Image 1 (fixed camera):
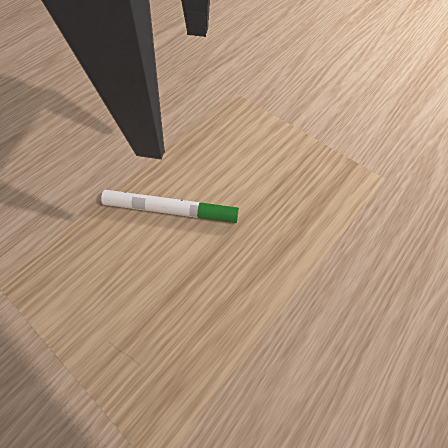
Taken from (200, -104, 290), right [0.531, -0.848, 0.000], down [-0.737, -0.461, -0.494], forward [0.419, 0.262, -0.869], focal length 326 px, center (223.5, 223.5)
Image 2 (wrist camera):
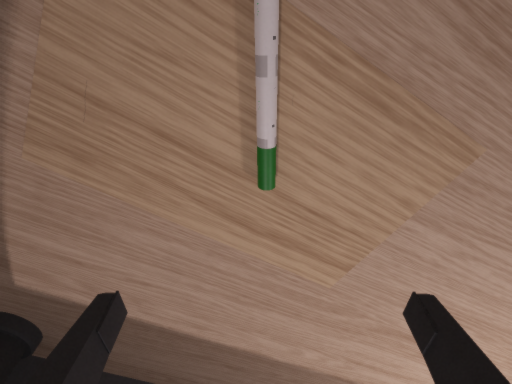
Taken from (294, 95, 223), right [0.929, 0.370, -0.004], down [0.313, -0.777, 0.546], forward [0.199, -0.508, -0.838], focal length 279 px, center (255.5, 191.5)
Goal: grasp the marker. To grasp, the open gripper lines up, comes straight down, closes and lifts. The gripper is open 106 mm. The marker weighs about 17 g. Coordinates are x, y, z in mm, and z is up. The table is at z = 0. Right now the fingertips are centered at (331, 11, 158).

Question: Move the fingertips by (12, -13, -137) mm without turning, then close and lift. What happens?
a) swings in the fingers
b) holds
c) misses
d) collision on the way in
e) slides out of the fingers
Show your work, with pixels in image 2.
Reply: Open fingertips: (204, 167) and (334, 167)
Their height above the table: 21 mm
Way in: clear.
Between the pads: nothing. They close 5 mm short of it.
Answer: c

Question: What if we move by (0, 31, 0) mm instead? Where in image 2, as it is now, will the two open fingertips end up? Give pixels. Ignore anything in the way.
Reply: (136, 245) and (470, 246)

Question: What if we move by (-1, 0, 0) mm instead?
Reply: (121, 301) and (404, 302)
